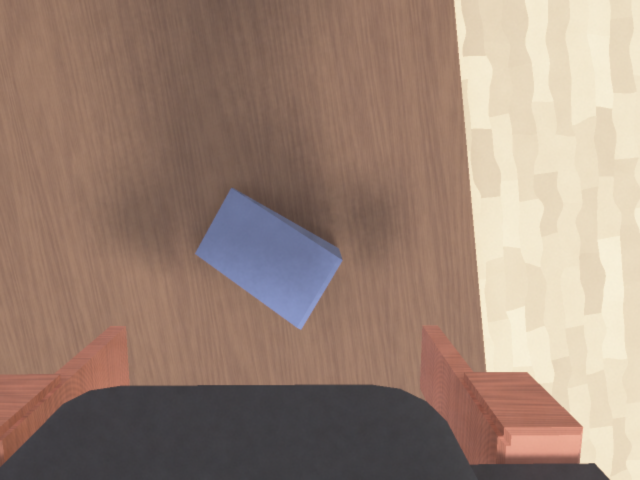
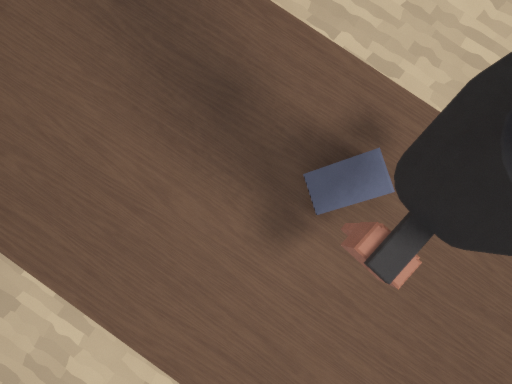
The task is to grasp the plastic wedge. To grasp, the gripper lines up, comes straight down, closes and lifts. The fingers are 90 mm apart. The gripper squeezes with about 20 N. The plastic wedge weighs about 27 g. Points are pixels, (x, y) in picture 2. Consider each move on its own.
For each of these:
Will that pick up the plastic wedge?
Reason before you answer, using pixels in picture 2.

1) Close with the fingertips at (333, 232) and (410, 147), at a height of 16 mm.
Way in: clear.
The fingers overlap it by 10 mm from their tips.
They meet a corner or a slope.
That's too steep for friction to hold.
Answer: No

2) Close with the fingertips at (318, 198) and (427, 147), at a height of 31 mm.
Way in: clear.
Between the pads: nothing. They close 4 mm short of it.
Answer: No
